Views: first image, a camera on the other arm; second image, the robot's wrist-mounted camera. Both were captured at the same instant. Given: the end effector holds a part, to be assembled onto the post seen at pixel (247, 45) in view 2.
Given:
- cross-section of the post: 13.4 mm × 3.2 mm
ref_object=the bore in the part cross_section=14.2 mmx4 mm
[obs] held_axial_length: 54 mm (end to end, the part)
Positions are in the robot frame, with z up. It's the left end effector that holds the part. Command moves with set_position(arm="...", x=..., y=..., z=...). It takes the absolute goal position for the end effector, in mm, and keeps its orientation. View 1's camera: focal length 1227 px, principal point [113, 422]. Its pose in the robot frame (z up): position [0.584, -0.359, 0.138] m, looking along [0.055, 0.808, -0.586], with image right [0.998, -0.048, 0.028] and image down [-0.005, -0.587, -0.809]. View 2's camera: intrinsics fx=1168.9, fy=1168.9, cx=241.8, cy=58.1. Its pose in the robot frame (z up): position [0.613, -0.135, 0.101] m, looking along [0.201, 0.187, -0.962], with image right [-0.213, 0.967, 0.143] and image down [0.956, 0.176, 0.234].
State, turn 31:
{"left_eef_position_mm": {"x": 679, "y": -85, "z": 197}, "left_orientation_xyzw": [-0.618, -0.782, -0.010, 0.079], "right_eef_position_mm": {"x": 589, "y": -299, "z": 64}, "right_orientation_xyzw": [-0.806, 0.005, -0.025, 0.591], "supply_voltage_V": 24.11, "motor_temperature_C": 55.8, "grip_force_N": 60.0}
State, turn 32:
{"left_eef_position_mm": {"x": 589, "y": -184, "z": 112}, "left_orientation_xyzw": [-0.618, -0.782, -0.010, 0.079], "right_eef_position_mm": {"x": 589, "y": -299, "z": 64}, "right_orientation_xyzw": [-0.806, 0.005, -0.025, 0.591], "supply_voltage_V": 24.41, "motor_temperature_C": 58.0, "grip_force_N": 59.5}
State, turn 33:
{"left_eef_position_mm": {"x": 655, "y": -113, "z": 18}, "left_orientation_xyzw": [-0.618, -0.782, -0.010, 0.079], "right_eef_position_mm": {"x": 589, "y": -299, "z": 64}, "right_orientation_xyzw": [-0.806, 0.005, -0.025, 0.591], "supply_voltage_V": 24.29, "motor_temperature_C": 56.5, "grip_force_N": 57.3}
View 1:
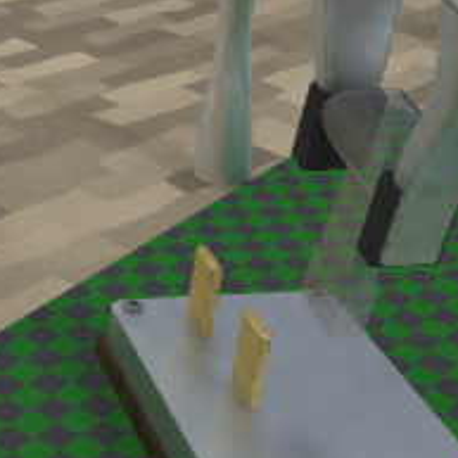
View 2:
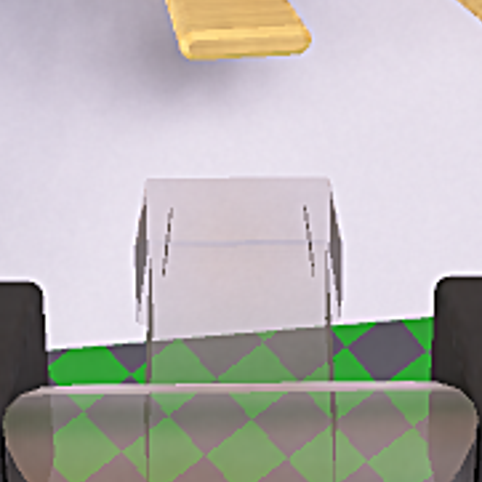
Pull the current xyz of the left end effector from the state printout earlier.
{"x": 655, "y": -113, "z": 18}
